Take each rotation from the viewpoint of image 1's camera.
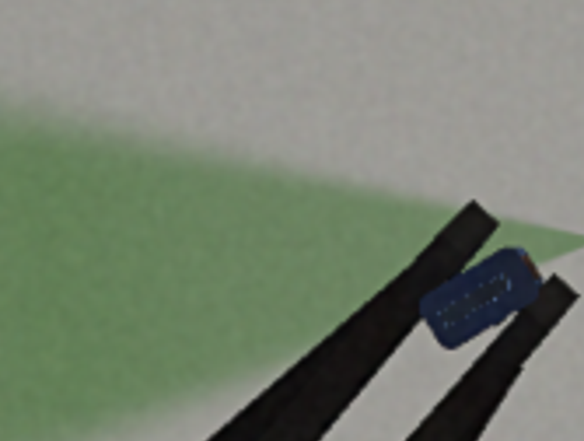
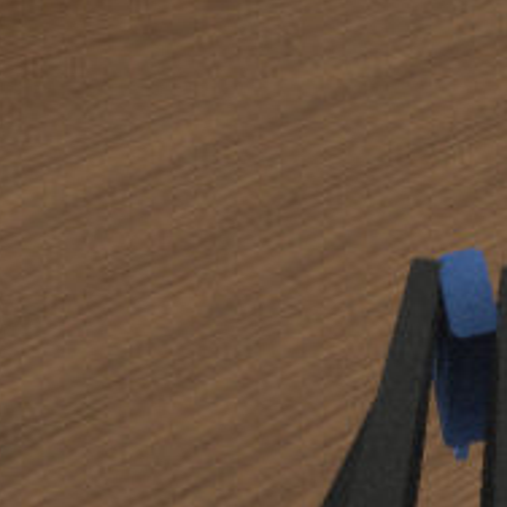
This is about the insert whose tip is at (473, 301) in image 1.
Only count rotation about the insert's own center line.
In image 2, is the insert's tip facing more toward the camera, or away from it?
away

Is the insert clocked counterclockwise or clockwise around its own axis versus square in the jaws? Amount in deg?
clockwise, 17 degrees
